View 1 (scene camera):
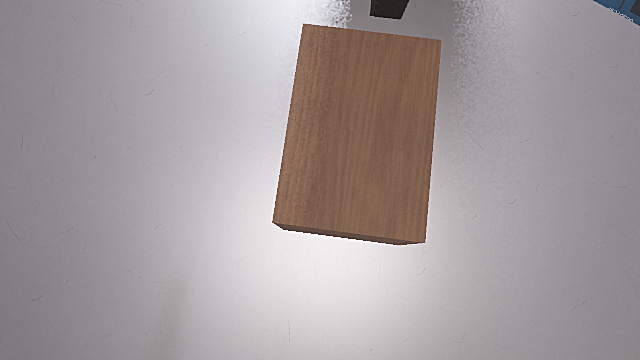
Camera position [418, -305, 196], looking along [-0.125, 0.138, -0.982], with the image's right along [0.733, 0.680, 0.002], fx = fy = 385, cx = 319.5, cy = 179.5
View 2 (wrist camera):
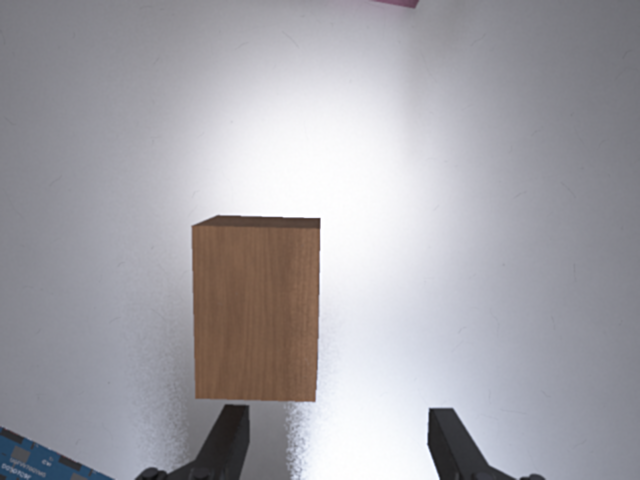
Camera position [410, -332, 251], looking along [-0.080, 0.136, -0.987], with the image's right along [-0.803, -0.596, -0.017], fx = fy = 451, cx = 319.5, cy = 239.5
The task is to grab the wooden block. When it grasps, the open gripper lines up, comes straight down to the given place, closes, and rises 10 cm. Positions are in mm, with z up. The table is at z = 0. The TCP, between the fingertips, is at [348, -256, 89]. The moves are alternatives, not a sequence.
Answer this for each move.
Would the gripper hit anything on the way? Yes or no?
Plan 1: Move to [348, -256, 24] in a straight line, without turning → Yes
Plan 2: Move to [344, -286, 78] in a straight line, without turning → No
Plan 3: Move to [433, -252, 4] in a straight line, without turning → Yes
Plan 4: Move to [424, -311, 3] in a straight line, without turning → Yes
